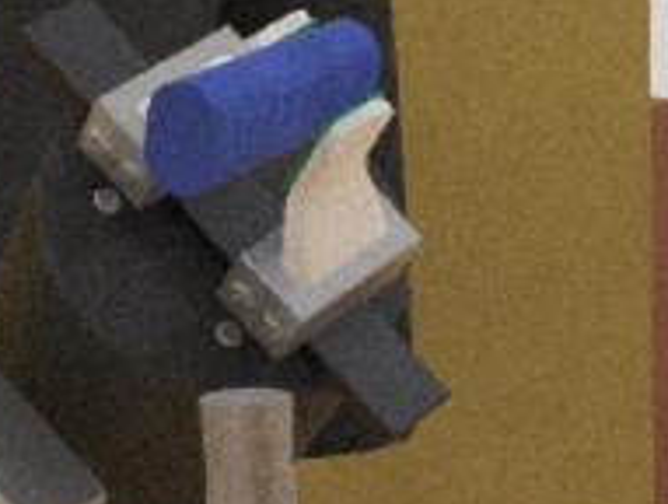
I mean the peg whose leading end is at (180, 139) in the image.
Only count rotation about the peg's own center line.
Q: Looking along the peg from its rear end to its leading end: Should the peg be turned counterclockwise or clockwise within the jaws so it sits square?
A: Counterclockwise
